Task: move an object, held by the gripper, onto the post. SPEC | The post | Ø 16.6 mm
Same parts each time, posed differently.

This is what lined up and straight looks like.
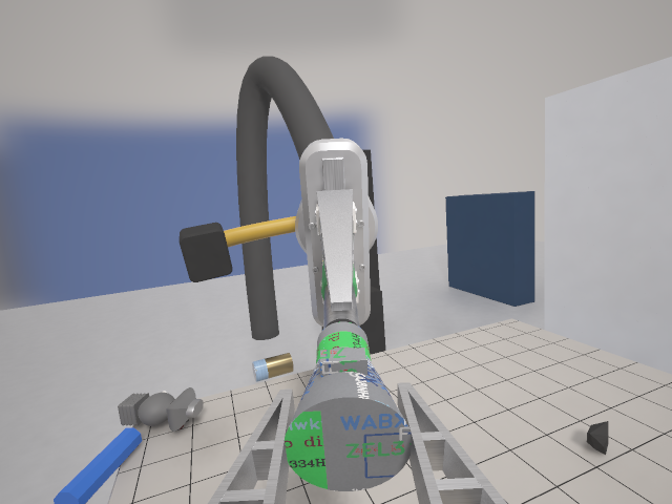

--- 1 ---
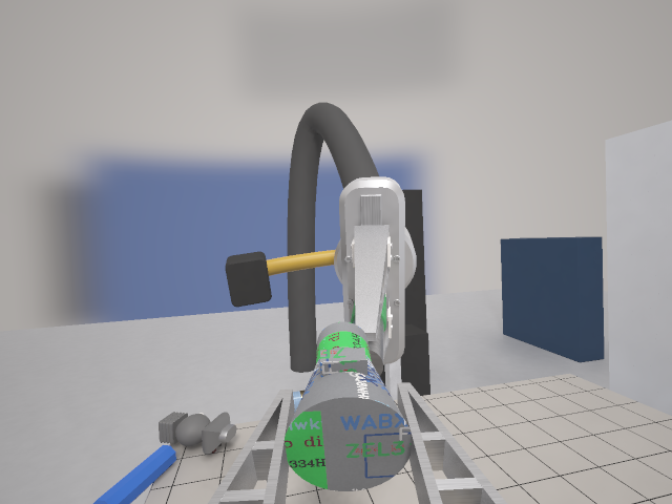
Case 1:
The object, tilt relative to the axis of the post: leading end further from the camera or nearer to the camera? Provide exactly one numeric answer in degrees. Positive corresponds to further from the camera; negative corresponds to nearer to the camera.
-5
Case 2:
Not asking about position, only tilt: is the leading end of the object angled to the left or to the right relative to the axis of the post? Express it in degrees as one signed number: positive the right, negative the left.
-9

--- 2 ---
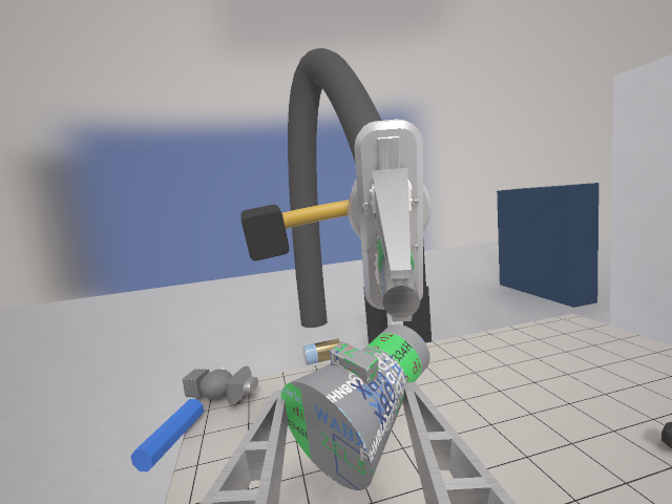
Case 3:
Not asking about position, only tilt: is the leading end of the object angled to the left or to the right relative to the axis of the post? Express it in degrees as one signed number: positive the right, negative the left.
35

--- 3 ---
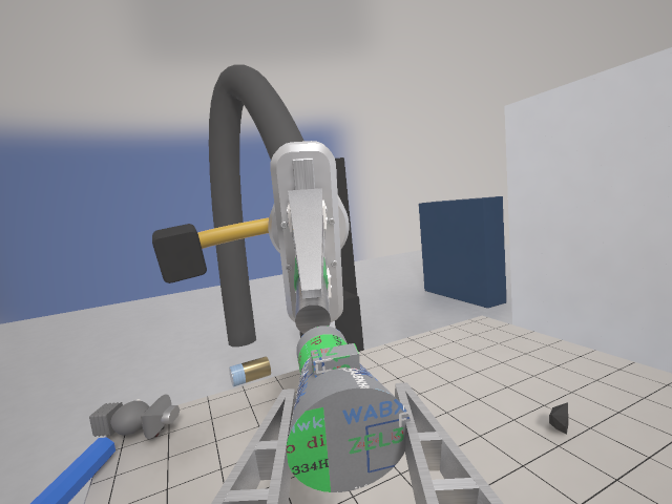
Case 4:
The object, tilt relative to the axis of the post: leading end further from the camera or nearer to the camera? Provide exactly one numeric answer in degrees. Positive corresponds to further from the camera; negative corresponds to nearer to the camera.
2
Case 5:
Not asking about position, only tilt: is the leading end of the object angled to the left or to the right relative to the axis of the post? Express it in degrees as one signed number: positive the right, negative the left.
-7
